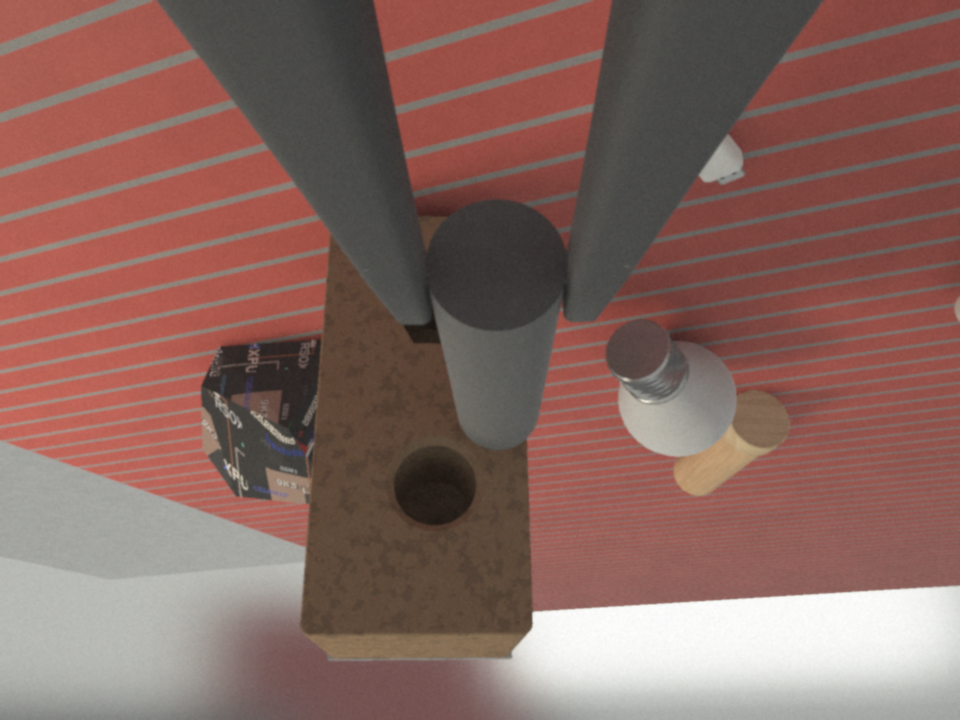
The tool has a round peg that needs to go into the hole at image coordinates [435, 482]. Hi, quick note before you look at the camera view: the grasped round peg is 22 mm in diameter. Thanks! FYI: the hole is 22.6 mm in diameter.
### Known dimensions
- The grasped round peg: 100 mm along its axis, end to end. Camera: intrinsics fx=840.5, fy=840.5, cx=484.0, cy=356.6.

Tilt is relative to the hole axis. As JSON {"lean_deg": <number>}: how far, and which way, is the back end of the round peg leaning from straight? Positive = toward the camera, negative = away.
{"lean_deg": 8}
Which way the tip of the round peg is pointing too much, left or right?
It points too much to the right.
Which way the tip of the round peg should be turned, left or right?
It should be turned to the left.
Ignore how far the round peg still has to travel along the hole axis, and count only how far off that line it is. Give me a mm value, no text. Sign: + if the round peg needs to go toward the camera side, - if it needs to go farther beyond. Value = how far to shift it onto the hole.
18.6
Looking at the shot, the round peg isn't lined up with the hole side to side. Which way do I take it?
Left
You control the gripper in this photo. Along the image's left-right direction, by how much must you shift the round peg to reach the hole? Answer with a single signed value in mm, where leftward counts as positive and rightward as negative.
+14.6 mm
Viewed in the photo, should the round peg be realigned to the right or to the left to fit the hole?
Left
